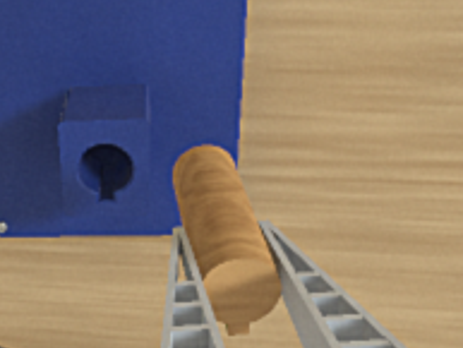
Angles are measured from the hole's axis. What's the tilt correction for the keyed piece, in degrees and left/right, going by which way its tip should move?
4° right
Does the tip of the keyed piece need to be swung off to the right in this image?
Yes.
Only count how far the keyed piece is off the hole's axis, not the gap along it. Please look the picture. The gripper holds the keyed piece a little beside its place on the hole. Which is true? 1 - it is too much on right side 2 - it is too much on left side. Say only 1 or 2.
1
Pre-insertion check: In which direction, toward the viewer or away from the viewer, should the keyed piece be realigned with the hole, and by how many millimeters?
Away from the viewer, 13 mm
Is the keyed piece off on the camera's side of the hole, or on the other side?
the camera's side
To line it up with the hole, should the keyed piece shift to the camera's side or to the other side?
the other side
